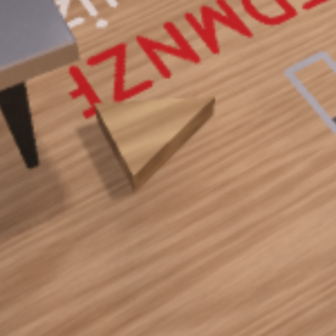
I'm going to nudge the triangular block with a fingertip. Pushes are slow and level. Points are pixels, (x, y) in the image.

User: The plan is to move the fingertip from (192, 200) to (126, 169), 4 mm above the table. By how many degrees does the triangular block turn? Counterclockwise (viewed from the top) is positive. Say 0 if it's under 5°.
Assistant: -35

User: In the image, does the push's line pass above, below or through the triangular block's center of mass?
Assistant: Below it

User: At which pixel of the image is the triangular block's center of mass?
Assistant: (148, 133)

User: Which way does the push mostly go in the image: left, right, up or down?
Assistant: left
